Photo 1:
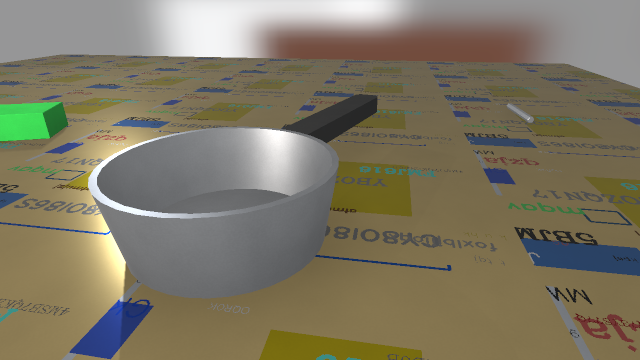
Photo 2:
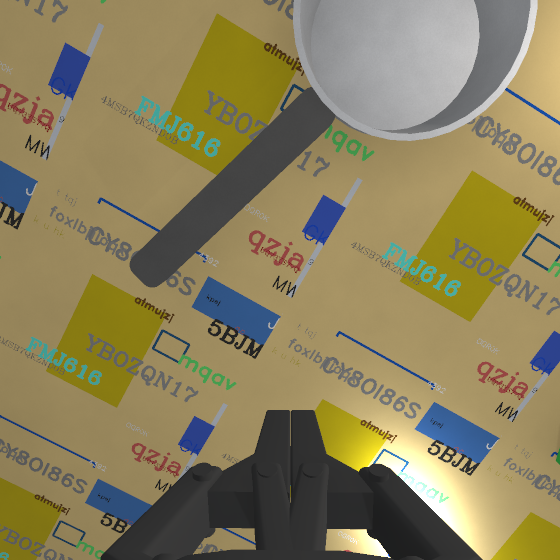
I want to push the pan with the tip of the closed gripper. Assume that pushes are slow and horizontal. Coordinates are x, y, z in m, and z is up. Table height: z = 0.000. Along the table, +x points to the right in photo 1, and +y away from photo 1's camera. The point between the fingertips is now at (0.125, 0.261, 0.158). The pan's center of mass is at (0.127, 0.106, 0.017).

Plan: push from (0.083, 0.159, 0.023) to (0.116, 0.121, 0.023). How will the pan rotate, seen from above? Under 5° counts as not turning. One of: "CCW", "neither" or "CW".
neither
